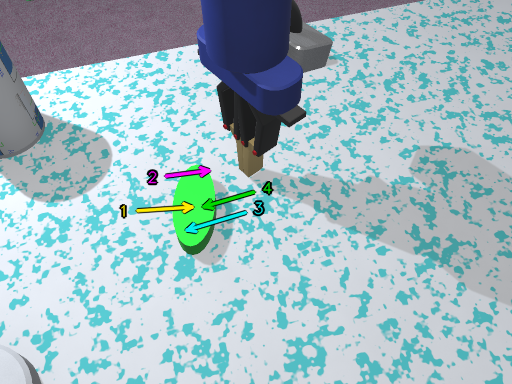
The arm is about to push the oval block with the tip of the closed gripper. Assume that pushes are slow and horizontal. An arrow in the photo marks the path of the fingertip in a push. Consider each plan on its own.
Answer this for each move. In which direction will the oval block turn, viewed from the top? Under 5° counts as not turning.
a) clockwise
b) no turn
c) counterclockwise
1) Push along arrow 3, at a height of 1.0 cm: a
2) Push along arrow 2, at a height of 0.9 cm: a
